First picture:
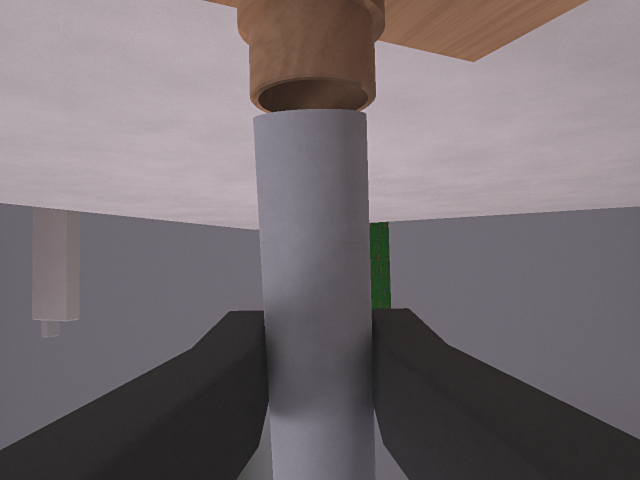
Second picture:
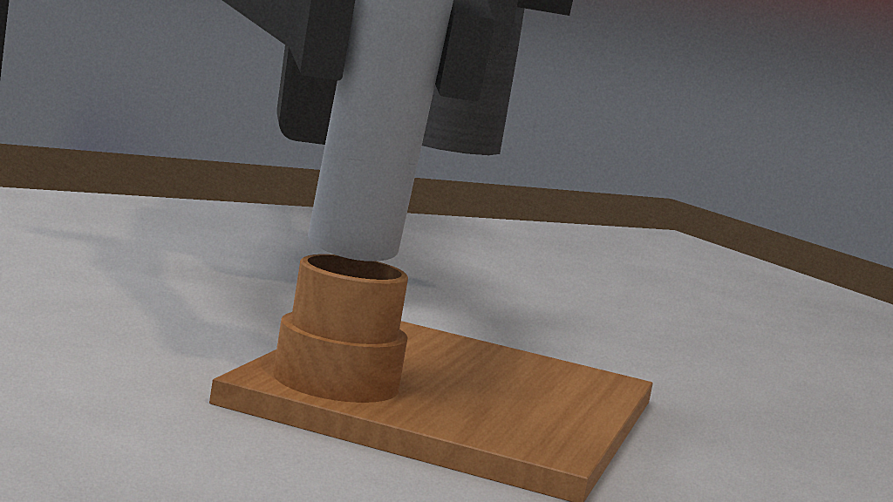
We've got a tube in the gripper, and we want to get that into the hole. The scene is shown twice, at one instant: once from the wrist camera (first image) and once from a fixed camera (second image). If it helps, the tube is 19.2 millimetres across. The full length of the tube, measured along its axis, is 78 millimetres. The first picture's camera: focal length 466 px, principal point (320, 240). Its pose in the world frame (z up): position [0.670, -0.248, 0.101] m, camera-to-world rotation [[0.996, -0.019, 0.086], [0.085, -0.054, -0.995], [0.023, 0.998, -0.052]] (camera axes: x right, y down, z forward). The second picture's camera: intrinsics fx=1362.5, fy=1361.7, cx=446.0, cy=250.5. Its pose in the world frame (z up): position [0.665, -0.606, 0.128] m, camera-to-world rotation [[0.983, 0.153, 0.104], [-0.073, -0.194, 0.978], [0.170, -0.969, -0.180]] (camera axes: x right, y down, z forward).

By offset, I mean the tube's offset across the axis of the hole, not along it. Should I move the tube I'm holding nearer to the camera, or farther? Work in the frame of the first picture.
I should move it farther.
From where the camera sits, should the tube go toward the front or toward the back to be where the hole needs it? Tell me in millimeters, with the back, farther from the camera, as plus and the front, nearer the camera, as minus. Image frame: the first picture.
+4.3 mm
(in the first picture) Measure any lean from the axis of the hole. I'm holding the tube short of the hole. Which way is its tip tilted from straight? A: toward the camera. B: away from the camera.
A
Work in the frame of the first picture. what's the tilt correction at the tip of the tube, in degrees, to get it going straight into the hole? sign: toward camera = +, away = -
-10°
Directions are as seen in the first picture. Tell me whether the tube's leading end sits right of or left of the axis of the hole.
Left
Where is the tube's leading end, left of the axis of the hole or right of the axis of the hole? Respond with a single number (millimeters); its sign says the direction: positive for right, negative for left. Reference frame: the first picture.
-0.6
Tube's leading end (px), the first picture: (309, 117)
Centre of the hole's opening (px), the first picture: (313, 101)
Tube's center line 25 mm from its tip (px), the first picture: (315, 262)
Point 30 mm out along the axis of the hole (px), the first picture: (317, 267)
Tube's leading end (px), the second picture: (353, 242)
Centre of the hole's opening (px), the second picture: (354, 267)
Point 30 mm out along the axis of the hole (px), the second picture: (378, 124)
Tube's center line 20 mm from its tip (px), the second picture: (371, 152)
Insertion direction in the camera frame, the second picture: [-0.17, 0.97, 0.18]
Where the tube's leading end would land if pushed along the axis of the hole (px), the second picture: (350, 262)
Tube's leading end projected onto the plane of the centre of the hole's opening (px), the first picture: (309, 92)
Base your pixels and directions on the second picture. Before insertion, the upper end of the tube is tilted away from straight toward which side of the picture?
Right
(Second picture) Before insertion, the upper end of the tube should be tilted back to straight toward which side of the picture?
Left
